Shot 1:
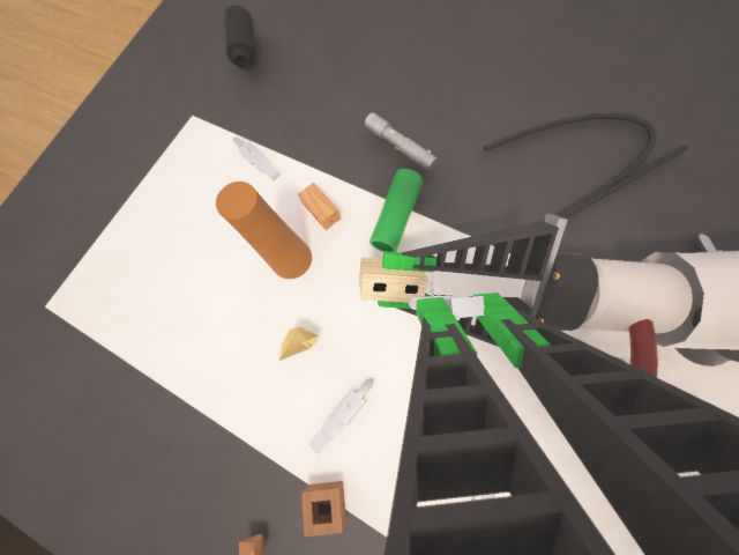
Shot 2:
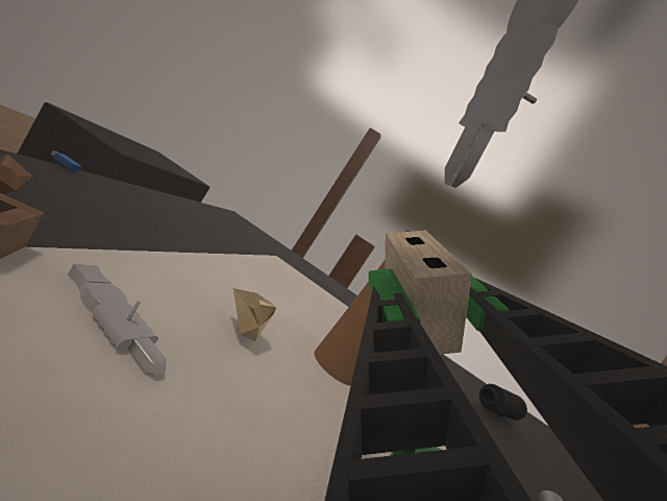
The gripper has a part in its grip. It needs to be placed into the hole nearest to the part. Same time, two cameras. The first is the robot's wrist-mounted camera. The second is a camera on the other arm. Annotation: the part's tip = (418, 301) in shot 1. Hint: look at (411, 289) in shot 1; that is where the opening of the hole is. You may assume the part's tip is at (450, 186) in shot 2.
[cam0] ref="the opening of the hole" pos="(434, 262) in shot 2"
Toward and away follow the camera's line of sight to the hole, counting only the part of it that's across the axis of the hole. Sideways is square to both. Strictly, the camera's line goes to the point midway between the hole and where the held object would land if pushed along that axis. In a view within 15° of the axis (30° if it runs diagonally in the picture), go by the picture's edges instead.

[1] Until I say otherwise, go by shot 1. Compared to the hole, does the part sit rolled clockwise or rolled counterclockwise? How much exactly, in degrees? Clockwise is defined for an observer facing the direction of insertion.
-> 9.0 degrees counterclockwise
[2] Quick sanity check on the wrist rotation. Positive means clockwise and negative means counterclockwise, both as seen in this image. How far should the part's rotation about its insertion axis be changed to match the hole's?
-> 9.0°
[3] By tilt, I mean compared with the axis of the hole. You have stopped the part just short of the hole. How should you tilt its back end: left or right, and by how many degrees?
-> Left, 11.0°
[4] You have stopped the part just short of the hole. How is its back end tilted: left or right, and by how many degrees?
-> Right, 11.0°
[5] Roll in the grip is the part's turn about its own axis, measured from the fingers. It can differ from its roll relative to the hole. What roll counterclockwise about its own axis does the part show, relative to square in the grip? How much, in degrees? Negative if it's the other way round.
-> 0.5
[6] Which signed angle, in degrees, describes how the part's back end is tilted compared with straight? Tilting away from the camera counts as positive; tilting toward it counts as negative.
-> -22.8°
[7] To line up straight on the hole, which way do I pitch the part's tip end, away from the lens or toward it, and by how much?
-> Toward the lens, 22.8°
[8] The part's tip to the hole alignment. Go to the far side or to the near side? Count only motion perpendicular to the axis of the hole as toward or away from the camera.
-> Far side
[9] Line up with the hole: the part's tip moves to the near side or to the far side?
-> Far side
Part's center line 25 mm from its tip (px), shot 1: (429, 302)
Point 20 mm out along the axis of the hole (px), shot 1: (417, 303)
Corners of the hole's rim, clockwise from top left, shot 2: (420, 258), (438, 256), (448, 267), (429, 268)
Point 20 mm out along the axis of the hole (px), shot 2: (438, 206)
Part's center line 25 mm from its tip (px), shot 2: (491, 105)
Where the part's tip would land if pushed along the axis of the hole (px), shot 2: (443, 259)
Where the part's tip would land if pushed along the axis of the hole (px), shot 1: (410, 283)
